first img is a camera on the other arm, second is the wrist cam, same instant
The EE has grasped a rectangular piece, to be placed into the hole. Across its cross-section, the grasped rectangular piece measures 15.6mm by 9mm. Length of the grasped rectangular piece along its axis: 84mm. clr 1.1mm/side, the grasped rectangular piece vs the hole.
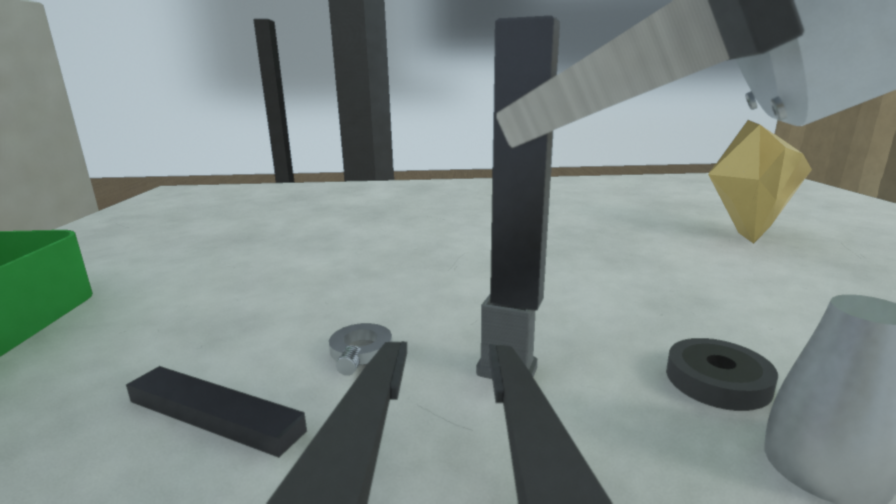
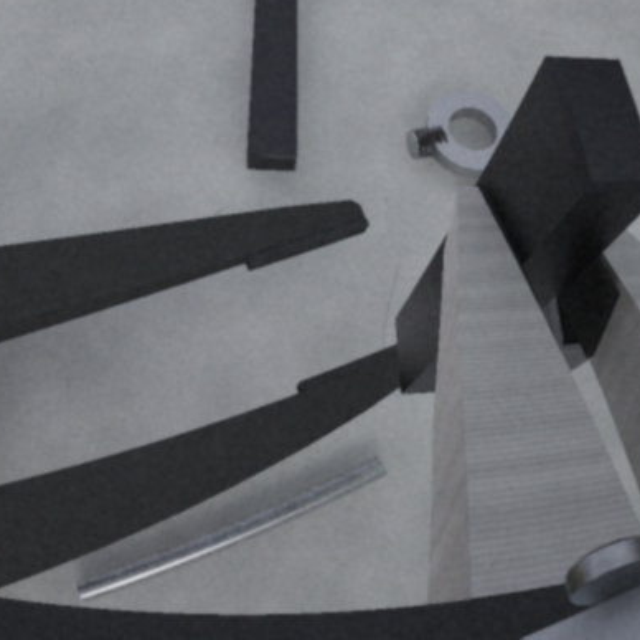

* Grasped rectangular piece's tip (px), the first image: (516, 302)
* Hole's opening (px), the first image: (508, 301)
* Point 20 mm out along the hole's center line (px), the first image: (510, 259)
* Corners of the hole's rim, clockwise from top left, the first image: (493, 293), (531, 299), (525, 310), (485, 303)
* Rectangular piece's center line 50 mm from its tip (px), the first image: (522, 146)
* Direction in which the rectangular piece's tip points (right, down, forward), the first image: [0.01, 0.94, 0.34]
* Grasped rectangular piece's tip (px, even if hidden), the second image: (418, 356)
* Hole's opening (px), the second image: (578, 309)
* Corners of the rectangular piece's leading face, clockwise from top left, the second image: (397, 323), (433, 321), (440, 389), (403, 391)
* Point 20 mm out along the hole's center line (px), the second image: (612, 280)
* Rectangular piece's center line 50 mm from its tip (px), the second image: (501, 257)
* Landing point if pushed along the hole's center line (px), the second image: (394, 383)
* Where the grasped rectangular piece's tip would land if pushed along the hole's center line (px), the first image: (514, 367)

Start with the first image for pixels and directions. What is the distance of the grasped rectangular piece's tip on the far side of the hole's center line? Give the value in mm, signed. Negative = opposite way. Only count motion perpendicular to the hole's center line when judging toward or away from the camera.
-52.0

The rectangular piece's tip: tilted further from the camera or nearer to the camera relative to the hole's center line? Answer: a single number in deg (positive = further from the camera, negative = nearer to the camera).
0

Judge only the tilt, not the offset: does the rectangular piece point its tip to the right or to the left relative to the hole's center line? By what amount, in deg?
0 degrees

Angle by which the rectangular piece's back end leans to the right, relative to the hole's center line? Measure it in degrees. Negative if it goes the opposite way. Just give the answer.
0
